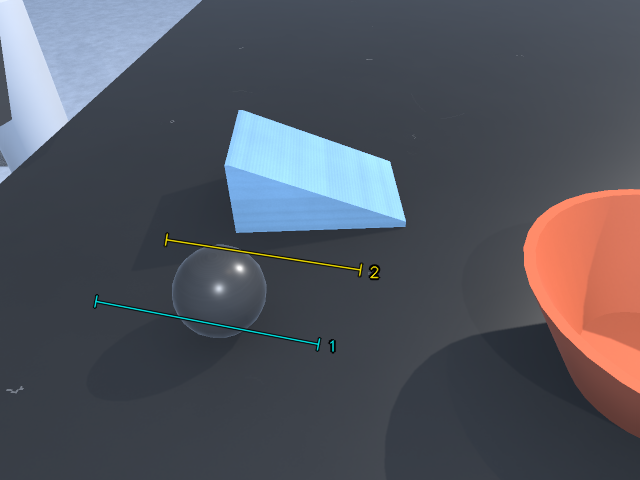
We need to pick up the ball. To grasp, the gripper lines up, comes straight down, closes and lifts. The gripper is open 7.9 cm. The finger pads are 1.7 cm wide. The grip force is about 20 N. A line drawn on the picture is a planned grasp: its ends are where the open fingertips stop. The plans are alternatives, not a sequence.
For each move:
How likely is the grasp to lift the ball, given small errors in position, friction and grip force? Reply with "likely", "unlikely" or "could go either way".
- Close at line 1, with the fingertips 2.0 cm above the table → unlikely
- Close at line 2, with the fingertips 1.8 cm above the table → unlikely
